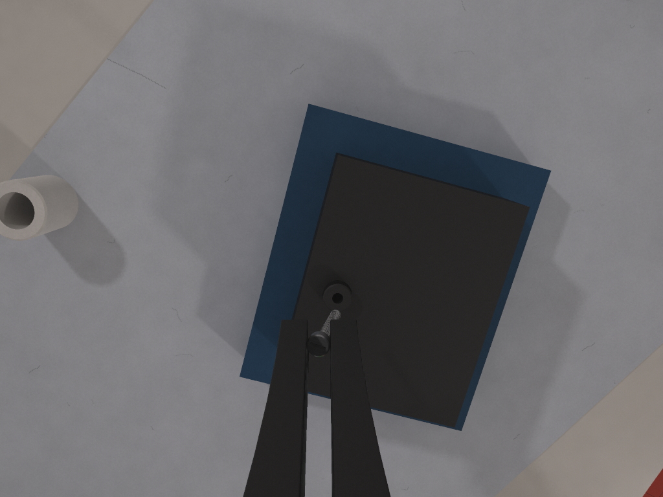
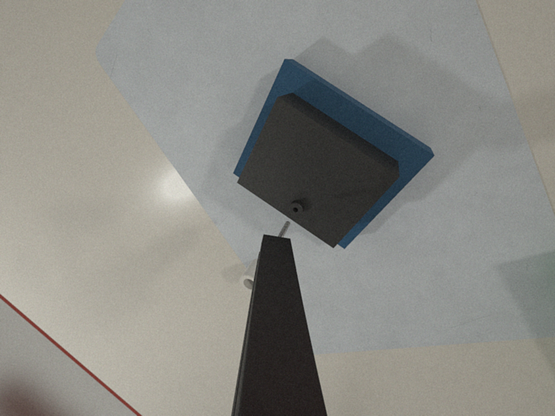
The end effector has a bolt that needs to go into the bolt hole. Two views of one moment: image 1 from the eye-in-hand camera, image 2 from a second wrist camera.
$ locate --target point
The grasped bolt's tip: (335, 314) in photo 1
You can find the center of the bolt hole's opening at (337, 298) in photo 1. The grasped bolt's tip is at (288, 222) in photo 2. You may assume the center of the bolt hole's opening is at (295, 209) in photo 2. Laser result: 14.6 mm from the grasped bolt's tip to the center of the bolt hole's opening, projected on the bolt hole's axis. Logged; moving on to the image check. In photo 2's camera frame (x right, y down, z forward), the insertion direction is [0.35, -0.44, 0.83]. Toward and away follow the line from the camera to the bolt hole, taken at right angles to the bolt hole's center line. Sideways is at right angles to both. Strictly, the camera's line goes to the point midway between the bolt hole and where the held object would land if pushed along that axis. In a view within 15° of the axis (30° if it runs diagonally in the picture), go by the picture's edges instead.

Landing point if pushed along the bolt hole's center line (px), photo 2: (295, 211)
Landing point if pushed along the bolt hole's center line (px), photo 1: (334, 299)
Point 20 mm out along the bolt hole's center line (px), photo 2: (284, 226)
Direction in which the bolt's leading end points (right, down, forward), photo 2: [0.39, -0.59, 0.71]
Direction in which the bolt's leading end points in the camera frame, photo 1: [0.19, -0.19, 0.96]
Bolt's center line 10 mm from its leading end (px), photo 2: (281, 234)
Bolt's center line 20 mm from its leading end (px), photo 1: (321, 339)
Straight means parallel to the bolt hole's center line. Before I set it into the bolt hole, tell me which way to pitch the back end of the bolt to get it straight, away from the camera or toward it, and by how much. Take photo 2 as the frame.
Toward the camera by 11.0°
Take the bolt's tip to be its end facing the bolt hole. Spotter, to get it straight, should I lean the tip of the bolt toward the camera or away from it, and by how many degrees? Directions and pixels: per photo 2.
Away from the camera, 11.0°
